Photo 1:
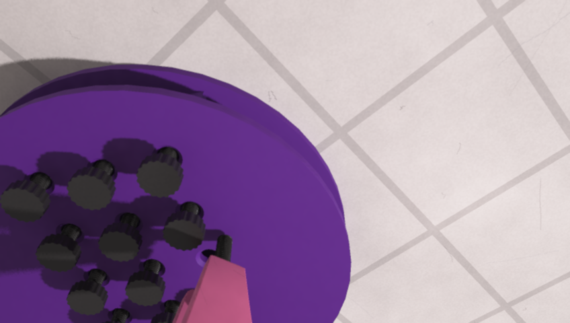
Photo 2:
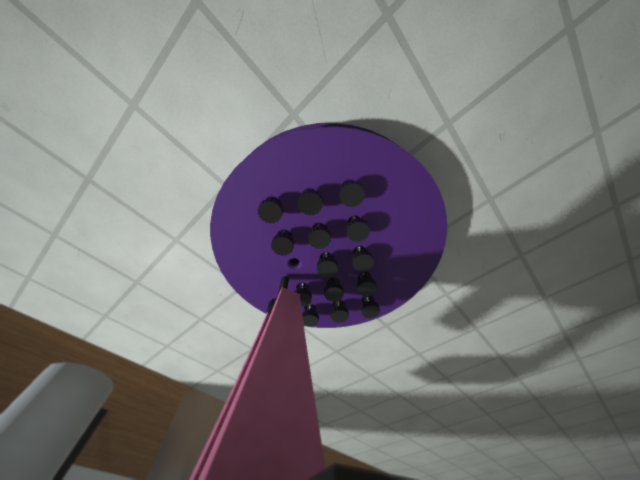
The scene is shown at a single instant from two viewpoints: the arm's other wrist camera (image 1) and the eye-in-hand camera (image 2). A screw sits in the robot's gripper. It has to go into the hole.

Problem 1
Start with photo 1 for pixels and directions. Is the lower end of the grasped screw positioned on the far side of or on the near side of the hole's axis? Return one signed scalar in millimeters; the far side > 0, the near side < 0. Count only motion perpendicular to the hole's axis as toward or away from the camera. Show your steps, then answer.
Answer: Photo 1: tip at (224, 239), hole at (209, 258)
Photo 2: tip at (285, 278), hole at (294, 263)
Let g be the gap along the axis, d the offset away from photo 1's camera, and s the offset to the right in photo 1
s ≈ 4.0 mm
In photo 1 it looks -6.6 mm out along the axis: 0.7 g + 0.71 d - 0.01 s = -6.6
In photo 2 it looks 10.1 mm out along the axis: 0.62 g - 0.79 d - 0.03 s = 10.1
Solving: g = 2.1 mm, d = -11.3 mm
Answer: -11.3
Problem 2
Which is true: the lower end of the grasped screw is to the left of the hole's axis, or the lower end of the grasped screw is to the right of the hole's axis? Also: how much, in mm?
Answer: Right, 4.0 mm
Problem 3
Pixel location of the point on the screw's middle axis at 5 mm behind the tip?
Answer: (223, 250)
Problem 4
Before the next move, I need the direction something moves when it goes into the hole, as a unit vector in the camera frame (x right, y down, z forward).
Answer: [0.00, -0.53, 0.85]
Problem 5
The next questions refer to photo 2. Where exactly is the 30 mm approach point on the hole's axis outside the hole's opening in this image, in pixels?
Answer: (289, 300)
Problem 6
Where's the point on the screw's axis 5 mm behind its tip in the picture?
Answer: (284, 284)
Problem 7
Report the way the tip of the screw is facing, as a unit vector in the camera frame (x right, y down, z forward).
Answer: [0.02, -0.51, 0.86]
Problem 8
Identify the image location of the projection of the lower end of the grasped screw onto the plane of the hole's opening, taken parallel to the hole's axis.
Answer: (285, 276)
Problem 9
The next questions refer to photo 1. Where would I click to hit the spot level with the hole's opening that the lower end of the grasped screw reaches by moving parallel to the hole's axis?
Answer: (225, 235)
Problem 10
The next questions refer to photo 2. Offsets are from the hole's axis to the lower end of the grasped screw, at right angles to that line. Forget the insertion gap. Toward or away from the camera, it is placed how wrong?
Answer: Too far away from the camera
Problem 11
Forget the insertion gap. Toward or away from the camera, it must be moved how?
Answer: Toward the camera
